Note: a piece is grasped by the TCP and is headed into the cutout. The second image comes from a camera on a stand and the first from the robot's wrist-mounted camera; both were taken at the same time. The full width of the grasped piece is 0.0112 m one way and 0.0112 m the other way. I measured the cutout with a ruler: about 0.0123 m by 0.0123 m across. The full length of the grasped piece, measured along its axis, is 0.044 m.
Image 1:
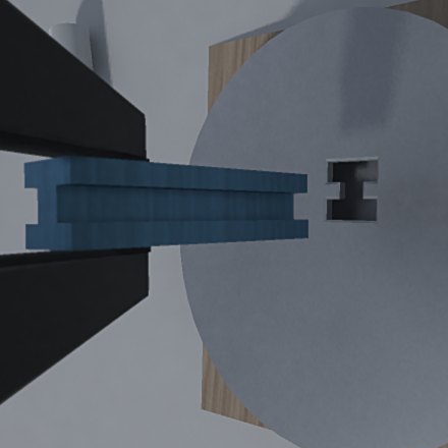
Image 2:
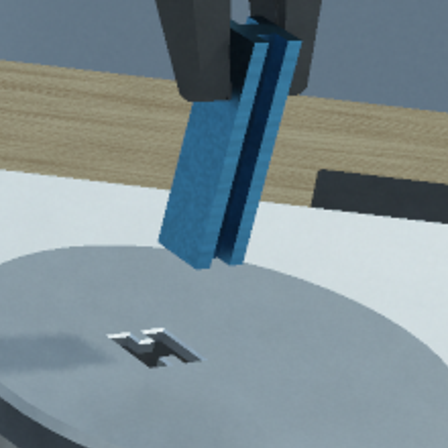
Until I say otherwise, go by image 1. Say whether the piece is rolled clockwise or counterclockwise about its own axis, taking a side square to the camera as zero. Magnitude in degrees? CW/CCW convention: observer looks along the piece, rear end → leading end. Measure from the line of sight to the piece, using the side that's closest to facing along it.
counterclockwise, 2°
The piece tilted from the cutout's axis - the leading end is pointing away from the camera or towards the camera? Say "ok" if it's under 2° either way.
ok
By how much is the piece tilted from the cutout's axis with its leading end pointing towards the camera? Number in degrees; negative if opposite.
1
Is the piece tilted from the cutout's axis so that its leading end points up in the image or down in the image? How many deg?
up, 1°
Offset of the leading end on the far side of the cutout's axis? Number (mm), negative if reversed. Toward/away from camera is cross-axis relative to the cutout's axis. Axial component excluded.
1.2
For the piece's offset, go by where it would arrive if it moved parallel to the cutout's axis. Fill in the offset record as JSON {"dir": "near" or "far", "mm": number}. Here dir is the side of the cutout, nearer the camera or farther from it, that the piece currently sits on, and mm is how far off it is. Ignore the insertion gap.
{"dir": "far", "mm": 1.2}
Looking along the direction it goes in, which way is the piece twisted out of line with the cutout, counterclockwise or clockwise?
It's twisted 2° counterclockwise out of line.
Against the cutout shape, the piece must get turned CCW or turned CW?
CW
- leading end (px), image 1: x=284, y=207
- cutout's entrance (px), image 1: x=349, y=190
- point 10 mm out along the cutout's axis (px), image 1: x=320, y=187
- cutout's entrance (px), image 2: x=157, y=347
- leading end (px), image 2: x=200, y=253
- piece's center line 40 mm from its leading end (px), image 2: x=253, y=48
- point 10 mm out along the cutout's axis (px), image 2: x=167, y=297
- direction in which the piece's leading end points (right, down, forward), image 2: [-0.22, 0.92, 0.31]
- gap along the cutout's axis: 19.0 mm
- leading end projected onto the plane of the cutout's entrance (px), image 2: x=179, y=348
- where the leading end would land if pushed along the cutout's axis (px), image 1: x=343, y=210
